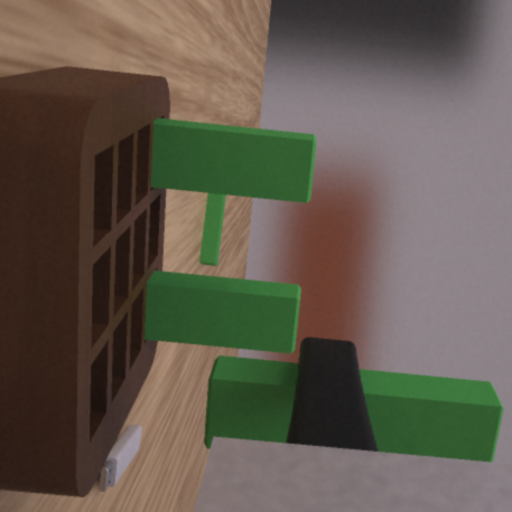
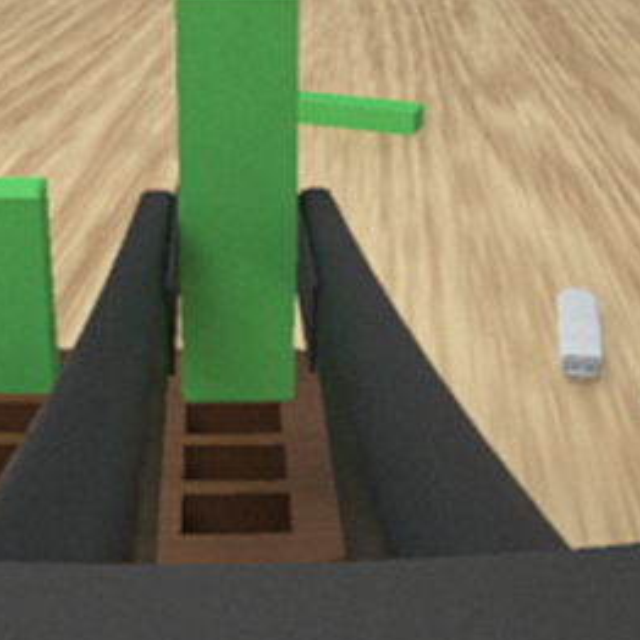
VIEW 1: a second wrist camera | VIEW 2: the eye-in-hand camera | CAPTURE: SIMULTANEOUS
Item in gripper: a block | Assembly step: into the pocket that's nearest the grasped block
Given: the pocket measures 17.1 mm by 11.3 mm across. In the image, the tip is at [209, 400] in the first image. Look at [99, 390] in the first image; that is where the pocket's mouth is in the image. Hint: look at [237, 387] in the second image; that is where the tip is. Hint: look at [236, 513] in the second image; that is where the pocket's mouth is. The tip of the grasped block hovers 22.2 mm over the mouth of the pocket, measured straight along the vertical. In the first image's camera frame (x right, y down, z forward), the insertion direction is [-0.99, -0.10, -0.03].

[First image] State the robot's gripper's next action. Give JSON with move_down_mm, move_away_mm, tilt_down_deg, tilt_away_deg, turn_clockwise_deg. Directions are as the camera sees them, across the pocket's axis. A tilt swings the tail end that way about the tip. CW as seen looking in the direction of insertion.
{"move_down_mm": 0.0, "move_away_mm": -0.3, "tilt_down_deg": 0, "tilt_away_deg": 0, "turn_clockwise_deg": 0}
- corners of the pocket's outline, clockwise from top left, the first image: [108, 339], [106, 412], [89, 443], [90, 365]
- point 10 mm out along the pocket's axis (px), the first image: [148, 394]
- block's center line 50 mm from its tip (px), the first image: [452, 423]
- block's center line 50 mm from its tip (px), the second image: [236, 47]
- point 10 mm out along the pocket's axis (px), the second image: [236, 459]
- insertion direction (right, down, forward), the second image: [0.01, 0.96, 0.29]
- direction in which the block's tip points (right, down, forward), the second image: [0.01, 0.96, 0.29]
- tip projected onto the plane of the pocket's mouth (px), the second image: [237, 512]
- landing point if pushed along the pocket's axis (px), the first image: [99, 390]
